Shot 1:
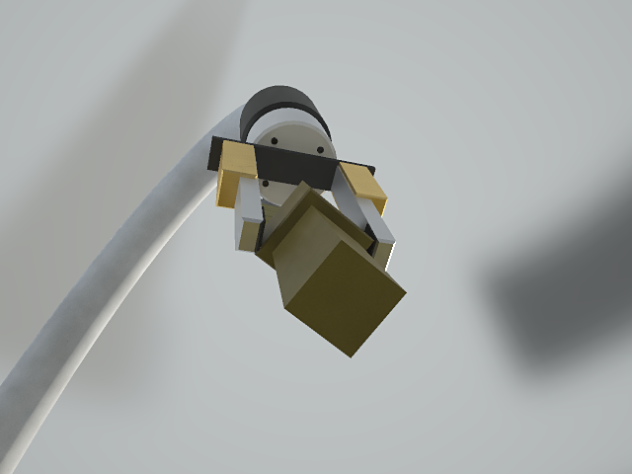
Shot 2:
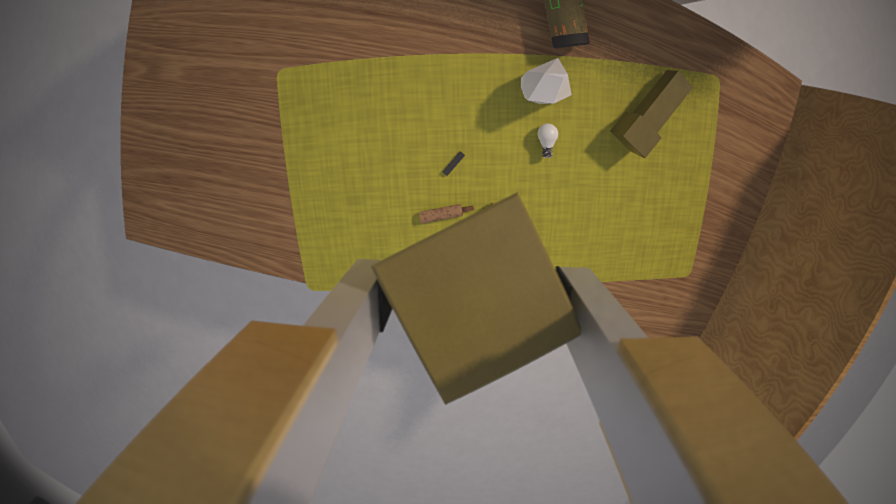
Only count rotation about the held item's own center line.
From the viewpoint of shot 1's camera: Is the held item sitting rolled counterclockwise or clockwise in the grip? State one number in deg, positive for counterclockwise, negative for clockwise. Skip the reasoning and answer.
-29

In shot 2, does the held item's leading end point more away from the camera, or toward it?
away
